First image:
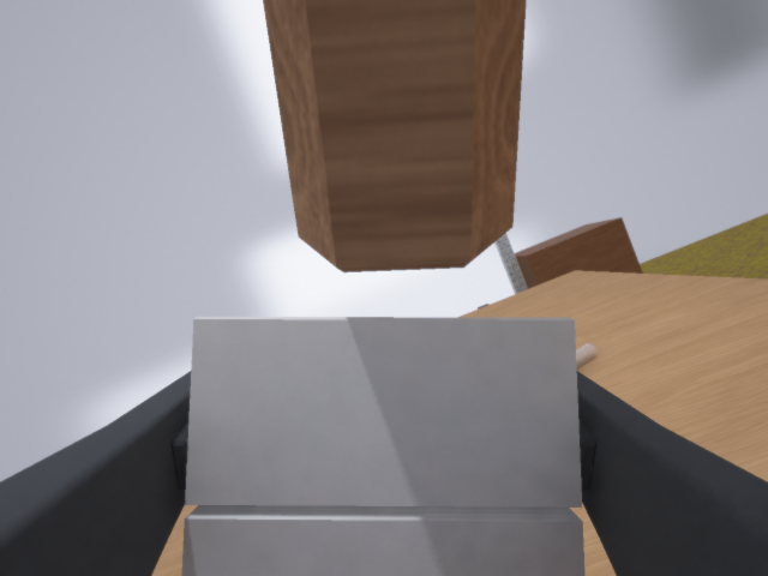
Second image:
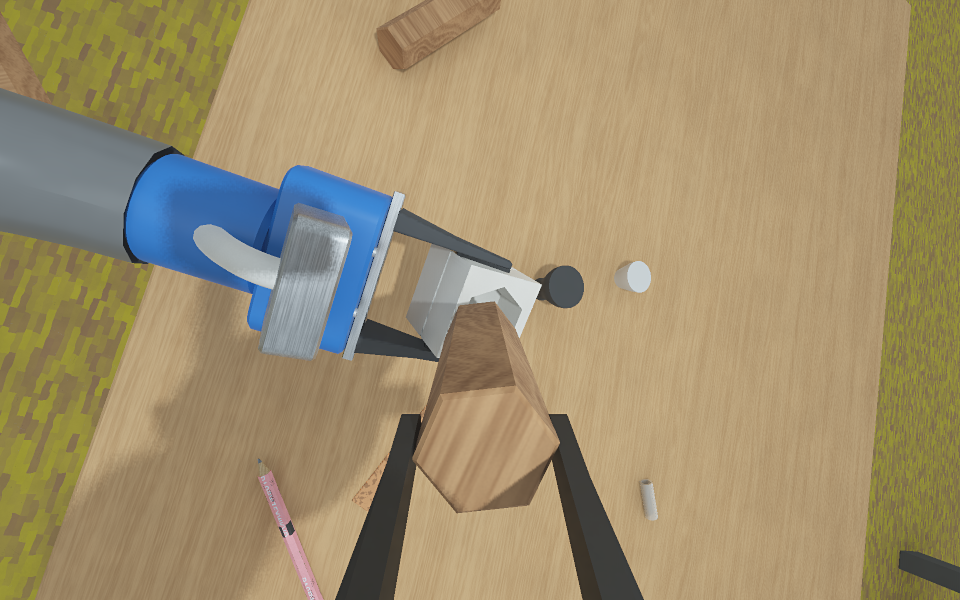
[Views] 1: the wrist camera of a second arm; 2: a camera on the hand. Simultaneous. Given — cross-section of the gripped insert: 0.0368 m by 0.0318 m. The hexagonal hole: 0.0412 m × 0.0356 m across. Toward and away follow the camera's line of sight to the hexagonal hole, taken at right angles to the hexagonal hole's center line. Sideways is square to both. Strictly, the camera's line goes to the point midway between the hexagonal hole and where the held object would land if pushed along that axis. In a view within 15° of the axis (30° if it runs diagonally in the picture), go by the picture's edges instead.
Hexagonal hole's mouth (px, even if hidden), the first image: [384, 320]
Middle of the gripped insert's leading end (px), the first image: [404, 238]
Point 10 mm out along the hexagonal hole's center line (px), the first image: [384, 271]
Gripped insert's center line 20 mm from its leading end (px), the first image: [398, 114]
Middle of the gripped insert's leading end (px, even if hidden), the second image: [480, 332]
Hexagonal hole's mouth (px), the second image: [491, 320]
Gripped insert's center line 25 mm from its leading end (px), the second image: [481, 345]
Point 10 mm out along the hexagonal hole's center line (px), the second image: [499, 327]
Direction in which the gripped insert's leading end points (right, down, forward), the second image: [0.00, -0.16, 0.99]
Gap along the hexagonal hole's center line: 13.8 mm
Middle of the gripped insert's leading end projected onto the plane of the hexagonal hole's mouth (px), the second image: [469, 321]
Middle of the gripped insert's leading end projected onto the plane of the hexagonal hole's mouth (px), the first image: [404, 319]
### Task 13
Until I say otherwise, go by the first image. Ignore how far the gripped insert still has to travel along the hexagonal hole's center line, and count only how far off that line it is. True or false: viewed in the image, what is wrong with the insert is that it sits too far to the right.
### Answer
True
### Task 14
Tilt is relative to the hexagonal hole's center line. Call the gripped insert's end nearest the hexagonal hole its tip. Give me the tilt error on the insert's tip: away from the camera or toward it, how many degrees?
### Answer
Away from the camera, 30°
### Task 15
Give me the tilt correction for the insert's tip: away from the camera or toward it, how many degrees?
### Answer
Toward the camera, 30°
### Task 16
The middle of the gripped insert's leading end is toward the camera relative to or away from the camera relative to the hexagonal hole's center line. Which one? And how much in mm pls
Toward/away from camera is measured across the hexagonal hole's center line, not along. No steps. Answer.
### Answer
13.4 mm toward
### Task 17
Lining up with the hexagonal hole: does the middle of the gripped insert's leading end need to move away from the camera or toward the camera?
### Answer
Away
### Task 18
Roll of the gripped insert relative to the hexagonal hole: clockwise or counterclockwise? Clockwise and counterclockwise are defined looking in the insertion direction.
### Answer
Clockwise
